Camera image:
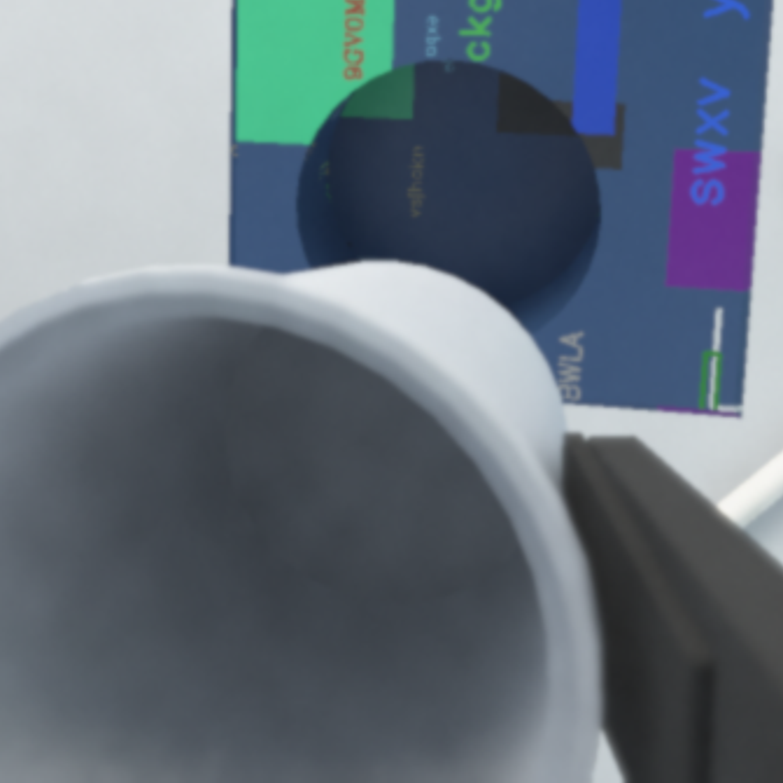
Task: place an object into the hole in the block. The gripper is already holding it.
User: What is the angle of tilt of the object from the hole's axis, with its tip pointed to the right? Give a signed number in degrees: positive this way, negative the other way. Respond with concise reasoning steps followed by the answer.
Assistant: Tip at [386, 438]
30 mm back along its center line: [282, 560]
If it were straight, that would be at [316, 605]
The difference has a component of 35.0 px to the left
At about 17.19 px/mm, that's 35.0 / 17.19 = 2.0 mm
Its tail end leans asin(2.0 / 30) = 4° that way, so its tip points to the right
=> 4
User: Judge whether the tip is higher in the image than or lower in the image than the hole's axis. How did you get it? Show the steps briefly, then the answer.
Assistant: Tip at [386, 438], hole at [445, 211]
Gap along the axis ≈ 45.7 mm
Pushed straight in, it lands at [449, 288]
Its miss has a component of 77.5 px toward the bottom of the picture
Scale that way ≈ 10.0 px/mm
Offset = 77.5 / 10.0 = 7.8 mm
=> lower
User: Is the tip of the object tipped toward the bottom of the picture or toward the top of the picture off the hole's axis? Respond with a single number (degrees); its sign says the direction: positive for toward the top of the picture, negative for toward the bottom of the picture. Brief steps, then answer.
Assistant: Tip at [386, 438]
30 mm back along its center line: [282, 560]
If it were straight, that would be at [316, 605]
The difference has a component of 40.4 px toward the top of the picture
At about 16.23 px/mm, that's 40.4 / 16.23 = 2.5 mm
Its tail end leans asin(2.5 / 30) = 5° that way, so its tip points toward the bottom of the picture
=> -5
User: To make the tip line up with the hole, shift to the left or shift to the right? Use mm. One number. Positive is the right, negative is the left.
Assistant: -0.6
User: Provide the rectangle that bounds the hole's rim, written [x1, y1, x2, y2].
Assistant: [297, 60, 600, 357]
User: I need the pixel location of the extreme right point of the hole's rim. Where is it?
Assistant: [600, 218]
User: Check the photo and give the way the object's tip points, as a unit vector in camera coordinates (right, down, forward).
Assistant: [0.30, -0.12, 0.95]
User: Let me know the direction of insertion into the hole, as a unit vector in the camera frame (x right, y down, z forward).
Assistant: [0.24, -0.21, 0.95]
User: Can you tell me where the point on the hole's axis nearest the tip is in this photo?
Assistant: [380, 336]
